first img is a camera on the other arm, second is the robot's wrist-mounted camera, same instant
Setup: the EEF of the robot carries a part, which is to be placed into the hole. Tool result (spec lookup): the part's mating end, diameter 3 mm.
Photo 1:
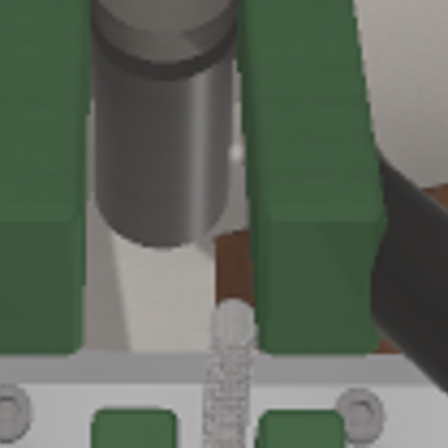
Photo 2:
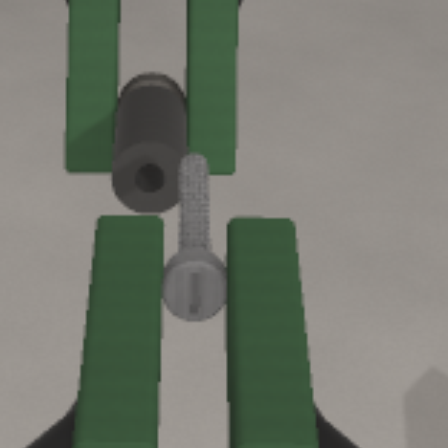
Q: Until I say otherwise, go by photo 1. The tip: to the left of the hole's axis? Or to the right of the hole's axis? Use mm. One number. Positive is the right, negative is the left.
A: 4.8

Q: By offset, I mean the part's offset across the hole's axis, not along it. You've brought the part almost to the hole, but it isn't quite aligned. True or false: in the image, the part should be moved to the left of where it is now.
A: True

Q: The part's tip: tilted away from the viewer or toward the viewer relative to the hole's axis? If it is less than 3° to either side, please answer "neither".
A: neither

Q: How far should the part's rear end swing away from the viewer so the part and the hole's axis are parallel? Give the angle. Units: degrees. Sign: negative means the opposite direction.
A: -1

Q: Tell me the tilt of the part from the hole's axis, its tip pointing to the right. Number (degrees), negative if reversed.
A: 1

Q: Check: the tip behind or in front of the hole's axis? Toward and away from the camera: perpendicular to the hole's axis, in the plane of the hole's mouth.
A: in front
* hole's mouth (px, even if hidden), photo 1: (161, 184)
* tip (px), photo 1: (234, 320)
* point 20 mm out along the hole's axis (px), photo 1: (158, 347)
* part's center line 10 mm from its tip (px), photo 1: (227, 397)
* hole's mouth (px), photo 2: (150, 178)
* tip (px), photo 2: (193, 165)
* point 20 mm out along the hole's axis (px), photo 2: (148, 264)
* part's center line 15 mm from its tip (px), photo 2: (194, 232)
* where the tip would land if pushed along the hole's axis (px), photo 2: (192, 138)
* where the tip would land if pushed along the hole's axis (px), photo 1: (237, 256)
